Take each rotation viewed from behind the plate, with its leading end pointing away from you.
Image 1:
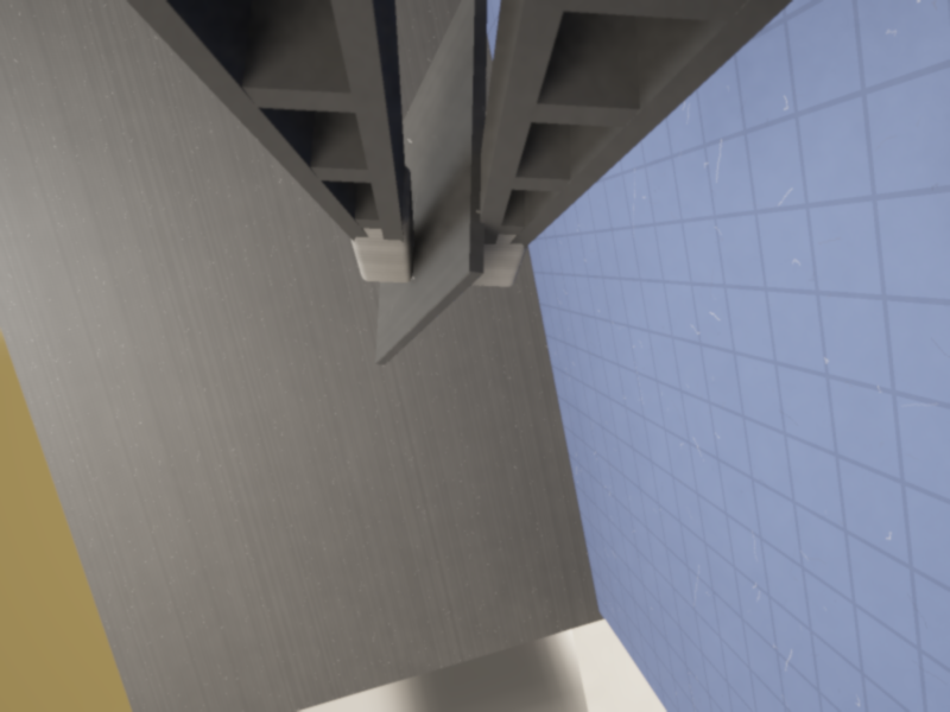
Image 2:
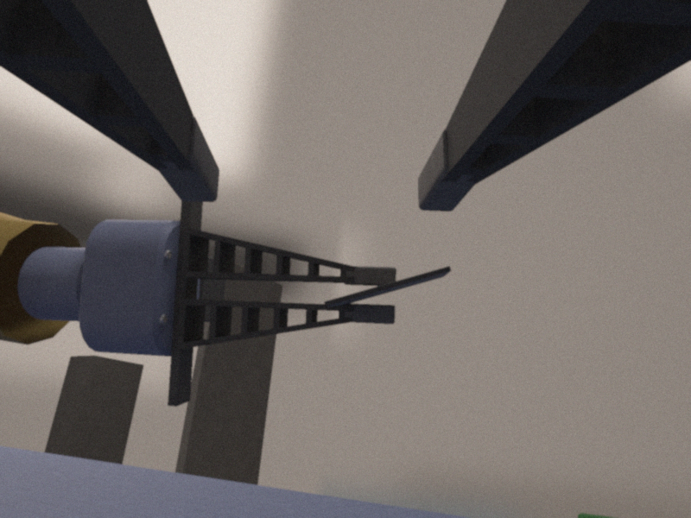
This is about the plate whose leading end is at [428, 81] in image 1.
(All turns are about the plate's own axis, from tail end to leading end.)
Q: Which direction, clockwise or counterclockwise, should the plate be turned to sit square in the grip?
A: counterclockwise
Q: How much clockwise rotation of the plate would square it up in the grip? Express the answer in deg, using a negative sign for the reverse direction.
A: -17.8
